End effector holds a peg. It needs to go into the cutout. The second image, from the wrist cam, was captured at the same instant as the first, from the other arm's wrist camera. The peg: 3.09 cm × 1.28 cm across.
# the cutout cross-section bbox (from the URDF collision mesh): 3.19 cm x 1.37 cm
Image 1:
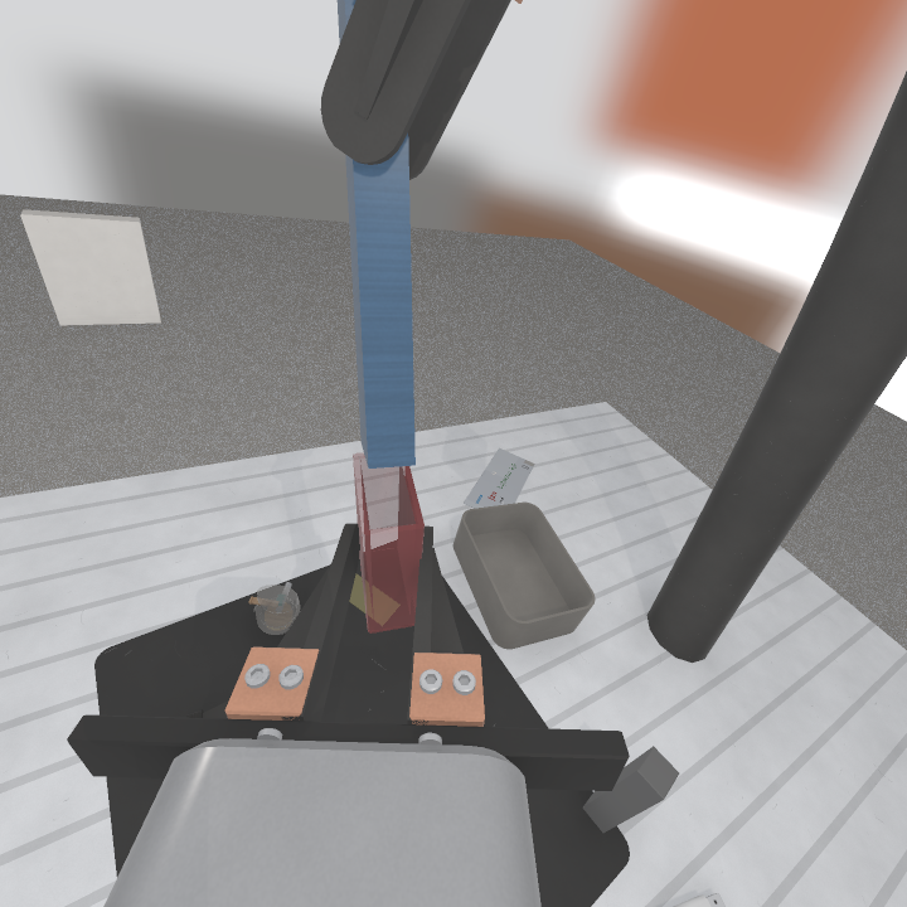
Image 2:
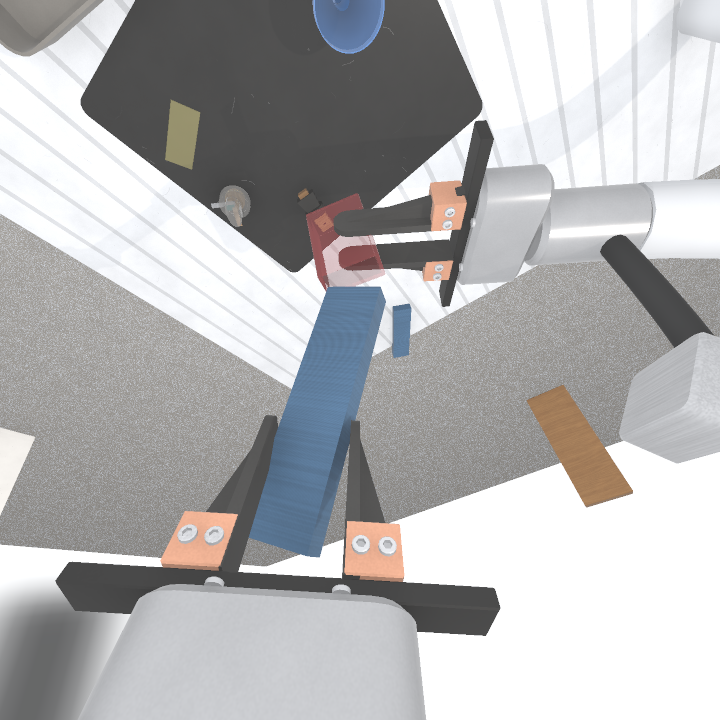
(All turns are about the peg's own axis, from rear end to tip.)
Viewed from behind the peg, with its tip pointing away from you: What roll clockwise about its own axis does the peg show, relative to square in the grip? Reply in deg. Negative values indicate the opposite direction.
-20

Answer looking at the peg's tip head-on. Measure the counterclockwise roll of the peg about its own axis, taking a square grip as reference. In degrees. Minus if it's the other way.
-20
